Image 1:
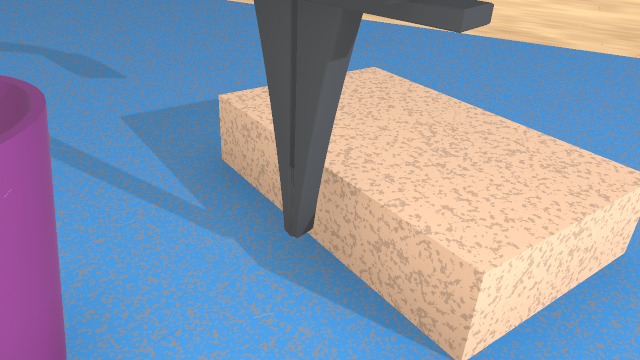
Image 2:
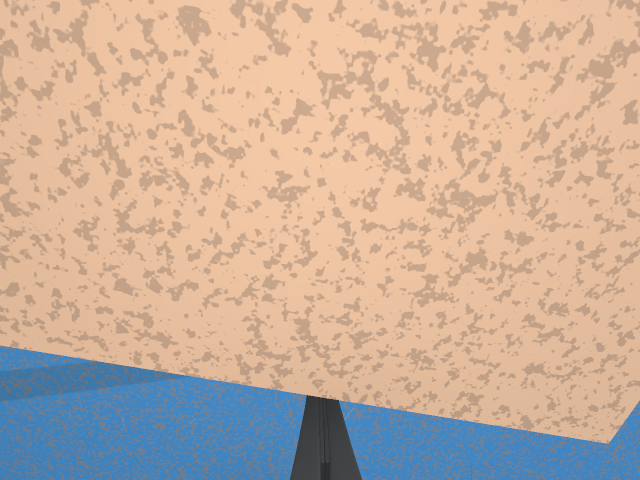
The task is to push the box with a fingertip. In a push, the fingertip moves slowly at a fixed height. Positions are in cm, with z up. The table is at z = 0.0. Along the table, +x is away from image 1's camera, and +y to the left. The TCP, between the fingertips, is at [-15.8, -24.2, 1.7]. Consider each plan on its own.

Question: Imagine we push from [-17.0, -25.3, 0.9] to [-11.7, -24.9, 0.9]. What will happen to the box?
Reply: It slides, and turns clockwise by about 10° (seen from above).

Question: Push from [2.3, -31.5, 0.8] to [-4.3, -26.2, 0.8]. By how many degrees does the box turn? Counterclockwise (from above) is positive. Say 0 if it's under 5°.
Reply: 23

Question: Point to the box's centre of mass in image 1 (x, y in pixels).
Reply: [403, 166]

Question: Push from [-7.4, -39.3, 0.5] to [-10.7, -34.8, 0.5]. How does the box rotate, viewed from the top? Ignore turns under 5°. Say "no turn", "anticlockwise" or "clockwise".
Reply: clockwise

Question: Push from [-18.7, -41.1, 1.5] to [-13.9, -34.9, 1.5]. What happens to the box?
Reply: It slides along with almost no turn.

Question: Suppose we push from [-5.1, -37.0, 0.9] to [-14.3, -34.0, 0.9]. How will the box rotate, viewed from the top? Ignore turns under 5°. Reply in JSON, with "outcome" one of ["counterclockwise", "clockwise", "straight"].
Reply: {"outcome": "clockwise"}

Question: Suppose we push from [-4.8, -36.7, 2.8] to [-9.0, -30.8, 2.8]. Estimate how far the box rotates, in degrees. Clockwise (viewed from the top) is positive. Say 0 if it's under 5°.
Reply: 0

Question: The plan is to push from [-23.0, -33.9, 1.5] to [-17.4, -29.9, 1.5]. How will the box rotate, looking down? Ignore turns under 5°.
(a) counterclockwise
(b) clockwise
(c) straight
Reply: b

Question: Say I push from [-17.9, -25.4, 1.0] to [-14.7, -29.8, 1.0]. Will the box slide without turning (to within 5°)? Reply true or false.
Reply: false

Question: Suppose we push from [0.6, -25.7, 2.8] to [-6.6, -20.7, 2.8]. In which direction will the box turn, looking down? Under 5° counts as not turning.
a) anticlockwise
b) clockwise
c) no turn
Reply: a

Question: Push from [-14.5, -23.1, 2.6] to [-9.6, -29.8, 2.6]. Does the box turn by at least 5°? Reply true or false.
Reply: false

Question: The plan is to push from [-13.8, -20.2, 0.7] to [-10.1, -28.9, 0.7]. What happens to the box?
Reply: It slides along with almost no turn.

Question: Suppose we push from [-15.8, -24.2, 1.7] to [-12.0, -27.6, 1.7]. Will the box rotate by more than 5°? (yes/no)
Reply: no

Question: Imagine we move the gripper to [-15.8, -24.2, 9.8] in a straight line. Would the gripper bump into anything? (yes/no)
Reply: no

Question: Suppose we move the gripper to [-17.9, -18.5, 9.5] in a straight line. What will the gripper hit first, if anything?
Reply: Nothing
